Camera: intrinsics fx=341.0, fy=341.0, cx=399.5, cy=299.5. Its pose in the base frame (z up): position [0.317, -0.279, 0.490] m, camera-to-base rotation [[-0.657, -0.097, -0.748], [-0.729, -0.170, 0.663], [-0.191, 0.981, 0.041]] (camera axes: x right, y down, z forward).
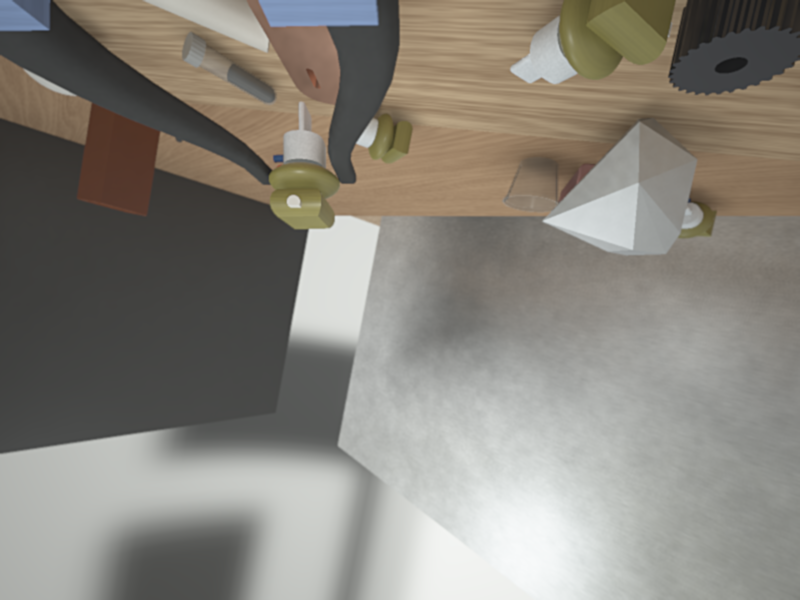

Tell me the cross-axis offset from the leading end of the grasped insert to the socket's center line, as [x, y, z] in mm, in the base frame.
[4.8, -11.2, 0.0]
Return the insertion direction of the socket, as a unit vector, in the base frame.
[0.00, 0.00, -1.00]
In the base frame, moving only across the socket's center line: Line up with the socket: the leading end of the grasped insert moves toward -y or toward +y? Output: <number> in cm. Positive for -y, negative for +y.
1.1
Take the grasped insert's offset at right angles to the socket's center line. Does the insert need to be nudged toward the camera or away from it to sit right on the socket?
Toward it
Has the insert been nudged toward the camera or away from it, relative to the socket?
Away from it
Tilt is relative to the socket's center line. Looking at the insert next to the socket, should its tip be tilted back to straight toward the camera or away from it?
Its tip should be tilted back toward the camera.
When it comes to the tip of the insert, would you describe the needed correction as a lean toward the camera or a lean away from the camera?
Toward
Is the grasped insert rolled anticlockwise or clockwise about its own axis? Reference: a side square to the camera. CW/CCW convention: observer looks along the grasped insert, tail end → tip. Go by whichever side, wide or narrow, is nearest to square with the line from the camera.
anticlockwise
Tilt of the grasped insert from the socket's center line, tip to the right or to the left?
left
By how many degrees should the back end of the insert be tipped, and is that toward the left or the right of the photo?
10°, toward the left.
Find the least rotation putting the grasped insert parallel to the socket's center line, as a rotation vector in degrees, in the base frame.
[-11, 5, 0]
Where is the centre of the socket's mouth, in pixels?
(313, 79)
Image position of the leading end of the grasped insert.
(305, 109)
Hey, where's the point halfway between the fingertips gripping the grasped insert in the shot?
(309, 180)
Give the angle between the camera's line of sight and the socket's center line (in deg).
63°
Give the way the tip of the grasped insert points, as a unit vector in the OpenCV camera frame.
[-0.01, -1.00, 0.02]
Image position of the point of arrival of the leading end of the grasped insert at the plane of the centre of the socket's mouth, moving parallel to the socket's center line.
(308, 93)
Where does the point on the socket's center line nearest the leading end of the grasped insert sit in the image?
(310, 97)
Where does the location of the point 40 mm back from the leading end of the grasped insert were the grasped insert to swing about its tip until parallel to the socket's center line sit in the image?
(287, 209)
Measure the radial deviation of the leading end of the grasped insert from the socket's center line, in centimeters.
1.2 cm
